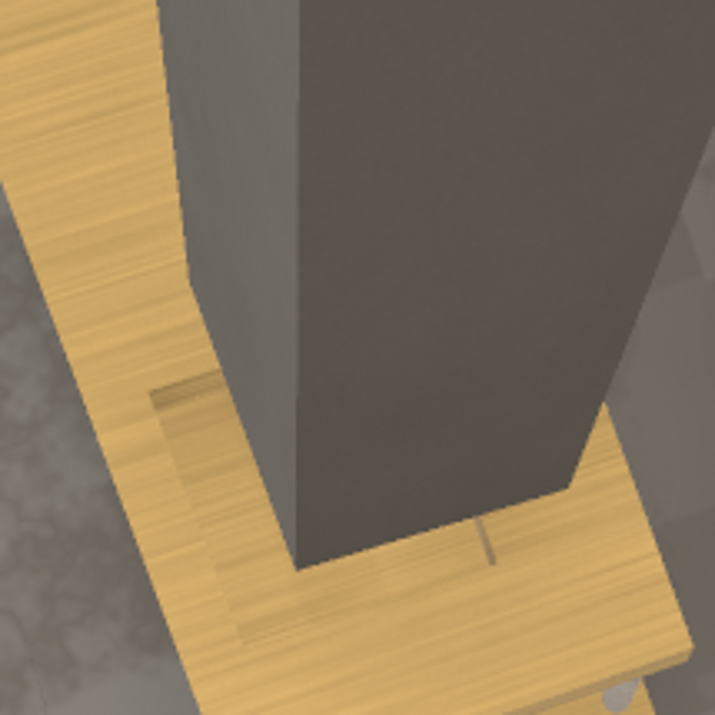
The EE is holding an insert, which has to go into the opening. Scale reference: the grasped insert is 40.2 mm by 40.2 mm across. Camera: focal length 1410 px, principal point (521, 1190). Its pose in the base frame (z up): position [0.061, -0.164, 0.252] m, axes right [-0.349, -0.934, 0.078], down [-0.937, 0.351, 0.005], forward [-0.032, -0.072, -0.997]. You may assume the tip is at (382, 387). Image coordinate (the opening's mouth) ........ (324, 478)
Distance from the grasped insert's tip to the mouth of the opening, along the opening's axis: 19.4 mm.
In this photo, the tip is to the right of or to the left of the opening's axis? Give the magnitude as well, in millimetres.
right, 9.3 mm

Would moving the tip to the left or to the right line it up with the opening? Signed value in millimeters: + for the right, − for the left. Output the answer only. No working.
-9.3

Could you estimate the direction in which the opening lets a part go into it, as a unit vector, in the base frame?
[0.00, 0.00, -1.00]

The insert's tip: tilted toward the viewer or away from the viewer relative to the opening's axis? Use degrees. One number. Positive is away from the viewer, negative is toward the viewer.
1

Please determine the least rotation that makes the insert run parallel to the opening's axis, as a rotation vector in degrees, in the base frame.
[-4, 2, 0]

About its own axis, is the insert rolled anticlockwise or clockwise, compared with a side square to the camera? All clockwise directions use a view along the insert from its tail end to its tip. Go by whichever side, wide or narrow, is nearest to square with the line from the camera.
anticlockwise

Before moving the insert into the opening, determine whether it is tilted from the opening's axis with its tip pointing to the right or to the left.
left

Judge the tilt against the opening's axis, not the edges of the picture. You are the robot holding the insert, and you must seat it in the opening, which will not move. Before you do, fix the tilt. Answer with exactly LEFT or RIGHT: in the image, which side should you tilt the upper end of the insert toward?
LEFT

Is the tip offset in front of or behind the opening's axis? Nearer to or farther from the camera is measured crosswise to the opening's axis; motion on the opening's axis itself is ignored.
behind

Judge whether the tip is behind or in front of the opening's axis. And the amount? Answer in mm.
behind, 2.5 mm
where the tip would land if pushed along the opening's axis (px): (385, 459)
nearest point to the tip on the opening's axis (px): (315, 407)
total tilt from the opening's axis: 5 degrees
